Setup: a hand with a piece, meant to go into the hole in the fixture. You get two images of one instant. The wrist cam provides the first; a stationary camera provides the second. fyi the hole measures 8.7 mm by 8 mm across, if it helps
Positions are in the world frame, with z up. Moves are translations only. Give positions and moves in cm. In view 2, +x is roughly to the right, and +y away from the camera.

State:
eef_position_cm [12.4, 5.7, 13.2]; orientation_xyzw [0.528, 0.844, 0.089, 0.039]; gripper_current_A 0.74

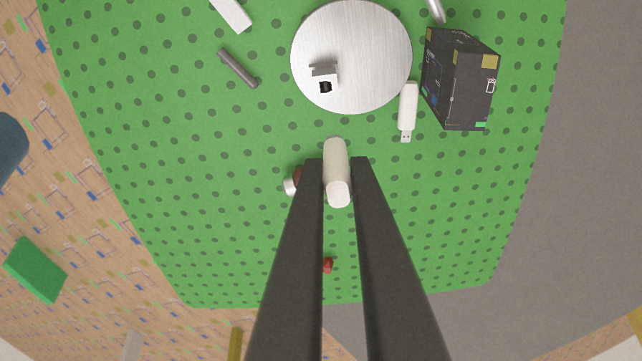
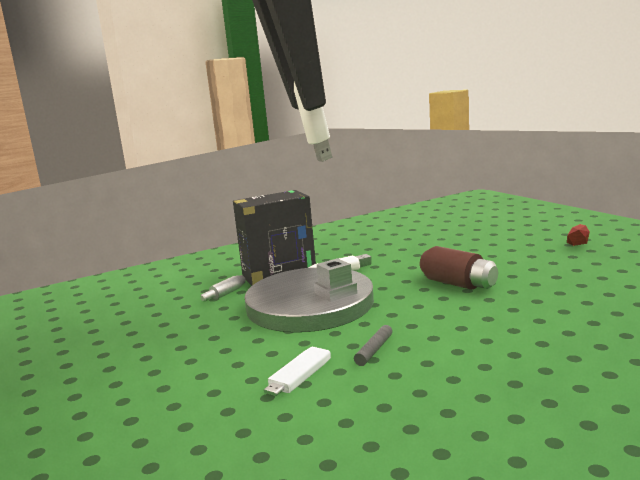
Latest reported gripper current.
0.74 A

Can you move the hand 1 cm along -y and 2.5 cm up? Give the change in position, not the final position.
[0.0, -1.0, 2.5]
